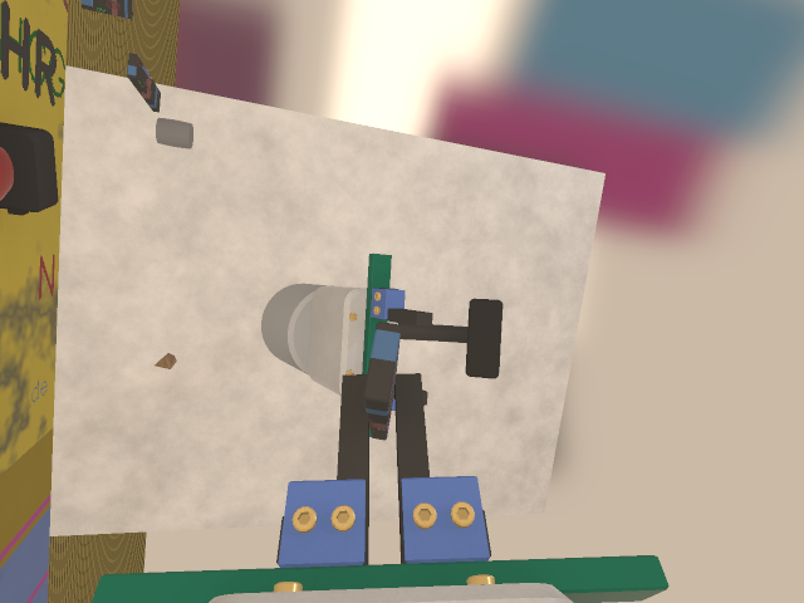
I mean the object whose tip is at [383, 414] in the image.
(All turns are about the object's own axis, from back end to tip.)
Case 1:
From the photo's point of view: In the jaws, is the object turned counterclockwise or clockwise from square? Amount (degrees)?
clockwise, 11°
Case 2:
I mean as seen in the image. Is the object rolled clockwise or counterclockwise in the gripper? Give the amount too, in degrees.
clockwise, 11°
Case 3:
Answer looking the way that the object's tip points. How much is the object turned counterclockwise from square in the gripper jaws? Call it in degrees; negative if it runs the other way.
-11
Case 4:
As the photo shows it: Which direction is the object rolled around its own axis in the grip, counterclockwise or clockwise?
clockwise
